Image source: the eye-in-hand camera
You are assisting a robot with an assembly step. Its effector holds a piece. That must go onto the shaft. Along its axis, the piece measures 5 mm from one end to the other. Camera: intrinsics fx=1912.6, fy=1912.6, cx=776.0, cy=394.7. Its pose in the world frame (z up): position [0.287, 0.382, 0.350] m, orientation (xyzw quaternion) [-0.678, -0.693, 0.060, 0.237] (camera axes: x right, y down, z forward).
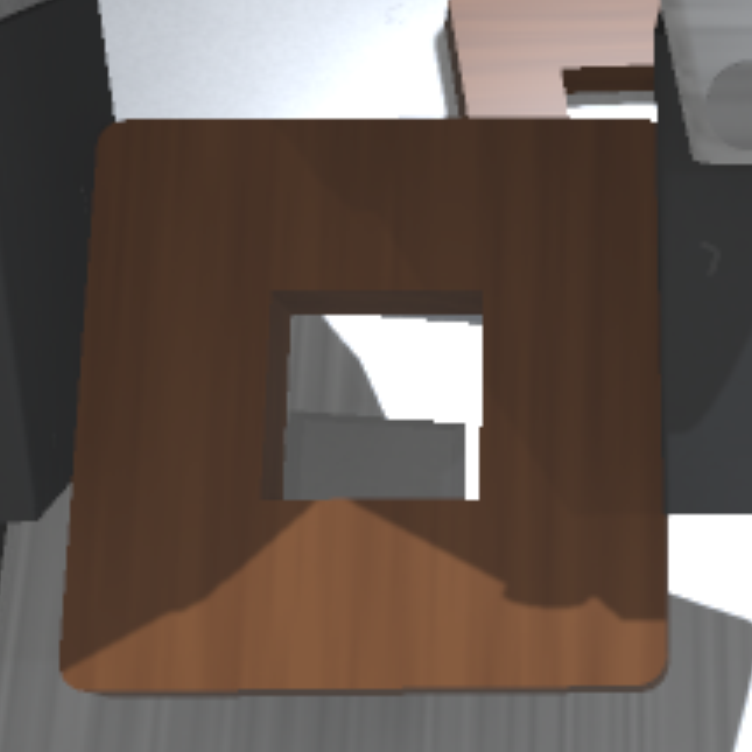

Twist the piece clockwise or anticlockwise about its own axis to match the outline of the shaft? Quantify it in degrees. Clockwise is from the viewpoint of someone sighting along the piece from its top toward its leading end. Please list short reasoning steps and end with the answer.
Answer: Across its leading end, its midline runs from (107, 415) to (669, 411)
Matched to the shaft, that would run from (107, 414) to (669, 412)
So it's rolled about 0°
Final answer: 0°

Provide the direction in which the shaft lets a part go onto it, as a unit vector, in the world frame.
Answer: [0.00, 0.00, -1.00]

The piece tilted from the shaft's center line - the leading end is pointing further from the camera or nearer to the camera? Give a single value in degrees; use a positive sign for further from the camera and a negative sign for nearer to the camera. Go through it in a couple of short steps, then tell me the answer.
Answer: Leading end at (389, 413)
10 mm back along its center line: (358, 374)
If it were straight, that would be at (401, 344)
The difference has a component of 33.6 px nearer to the camera
At about 15.82 px/mm, that's 33.6 / 15.82 = 2.1 mm
Its top leans asin(2.1 / 10) = 12° that way, so its leading end points further from the camera
Final answer: 12

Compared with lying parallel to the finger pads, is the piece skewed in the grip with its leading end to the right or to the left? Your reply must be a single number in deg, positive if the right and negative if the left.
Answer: 0

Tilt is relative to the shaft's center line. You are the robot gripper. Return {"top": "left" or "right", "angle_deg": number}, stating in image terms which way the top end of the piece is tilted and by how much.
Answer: {"top": "left", "angle_deg": 12}

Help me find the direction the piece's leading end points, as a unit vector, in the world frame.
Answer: [-0.19, 0.23, -0.95]
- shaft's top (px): (375, 493)
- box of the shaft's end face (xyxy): [294, 420, 452, 567]
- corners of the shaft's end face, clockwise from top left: (304, 420), (452, 430), (447, 567), (294, 559)
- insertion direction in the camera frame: [-0.25, 0.40, 0.88]
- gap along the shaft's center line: 13.4 mm
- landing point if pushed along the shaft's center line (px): (376, 490)
